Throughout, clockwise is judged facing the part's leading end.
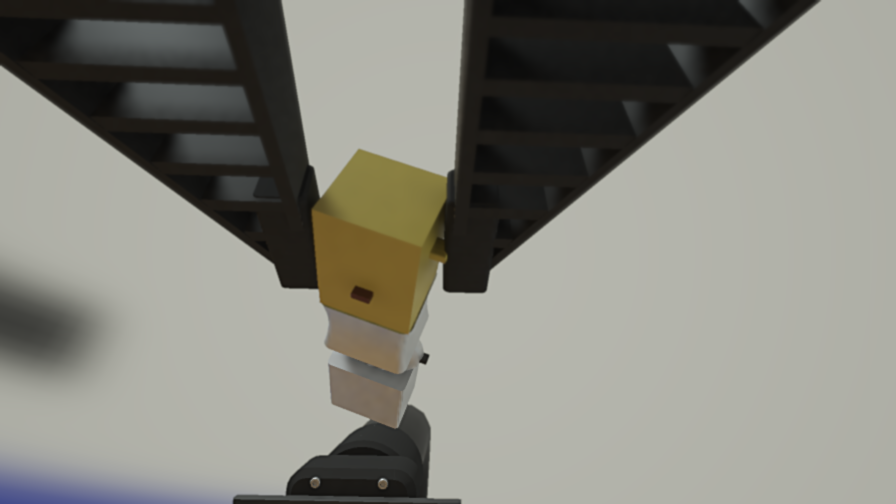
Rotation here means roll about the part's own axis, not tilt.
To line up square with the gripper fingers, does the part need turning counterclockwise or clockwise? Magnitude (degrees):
Clockwise, 18°
